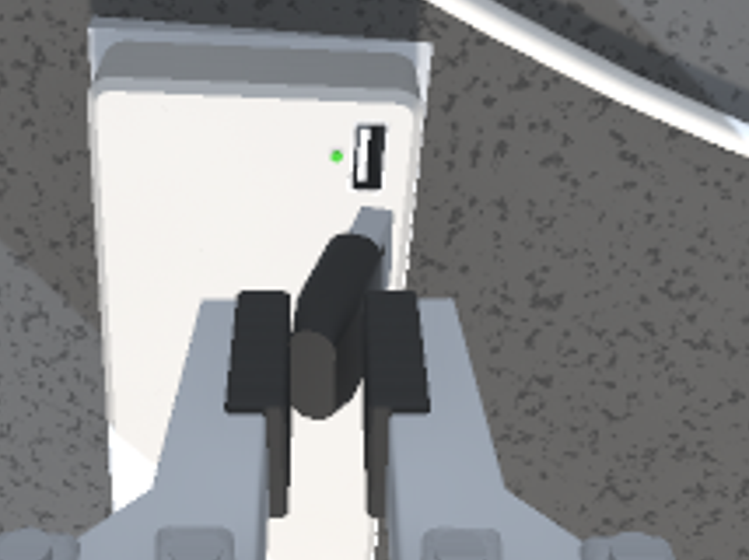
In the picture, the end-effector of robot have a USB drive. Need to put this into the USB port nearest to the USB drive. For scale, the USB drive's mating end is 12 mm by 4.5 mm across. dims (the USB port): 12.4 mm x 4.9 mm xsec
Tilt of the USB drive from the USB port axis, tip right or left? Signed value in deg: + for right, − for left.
16

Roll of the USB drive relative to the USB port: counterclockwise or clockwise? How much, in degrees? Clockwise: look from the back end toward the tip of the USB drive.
3° counterclockwise

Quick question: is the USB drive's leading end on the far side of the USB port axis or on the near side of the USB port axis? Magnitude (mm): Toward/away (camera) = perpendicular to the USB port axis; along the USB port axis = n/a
3 mm to the near side

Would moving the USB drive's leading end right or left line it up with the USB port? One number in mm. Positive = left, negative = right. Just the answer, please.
0
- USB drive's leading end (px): x=376, y=244
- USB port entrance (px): x=368, y=157
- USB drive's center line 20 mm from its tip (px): x=338, y=323
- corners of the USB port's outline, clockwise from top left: x=356, y=123, x=386, y=124, x=380, y=190, x=351, y=189
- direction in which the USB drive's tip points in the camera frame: [0.31, -0.48, 0.82]
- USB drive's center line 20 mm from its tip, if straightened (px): x=382, y=332
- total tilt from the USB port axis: 16°
